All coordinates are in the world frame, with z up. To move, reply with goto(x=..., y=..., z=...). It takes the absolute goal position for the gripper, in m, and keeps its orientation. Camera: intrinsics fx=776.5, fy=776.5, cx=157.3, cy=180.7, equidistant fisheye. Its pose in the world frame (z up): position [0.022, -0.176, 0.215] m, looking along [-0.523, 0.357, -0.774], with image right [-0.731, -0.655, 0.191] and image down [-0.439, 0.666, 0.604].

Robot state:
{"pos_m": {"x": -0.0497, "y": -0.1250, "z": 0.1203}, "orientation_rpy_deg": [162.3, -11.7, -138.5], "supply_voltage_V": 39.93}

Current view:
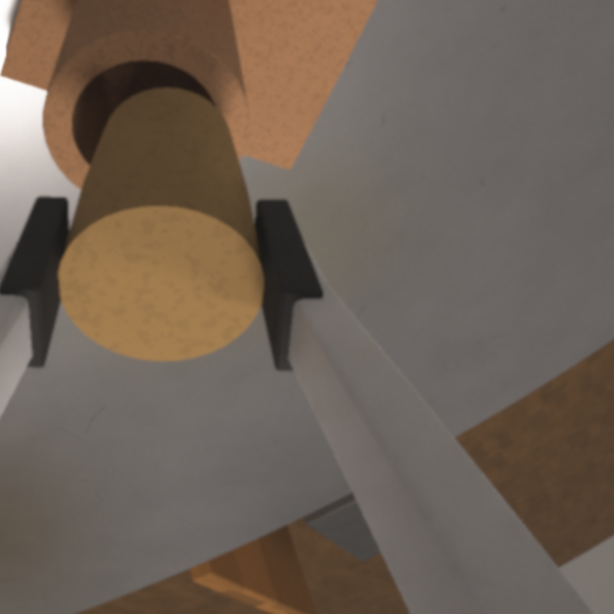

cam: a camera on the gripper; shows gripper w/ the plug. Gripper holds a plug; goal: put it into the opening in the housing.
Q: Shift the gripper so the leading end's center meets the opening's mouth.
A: goto(x=-0.0479, y=-0.1226, z=0.1125)
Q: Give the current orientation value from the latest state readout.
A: [162.3, -11.7, -138.5]
